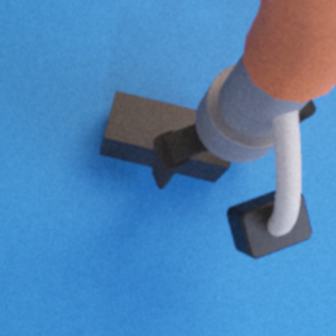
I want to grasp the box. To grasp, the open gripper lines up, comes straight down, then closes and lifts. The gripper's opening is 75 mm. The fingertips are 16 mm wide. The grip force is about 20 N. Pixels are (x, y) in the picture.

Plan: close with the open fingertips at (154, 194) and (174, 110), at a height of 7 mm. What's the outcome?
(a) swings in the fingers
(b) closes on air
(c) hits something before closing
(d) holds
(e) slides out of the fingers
d
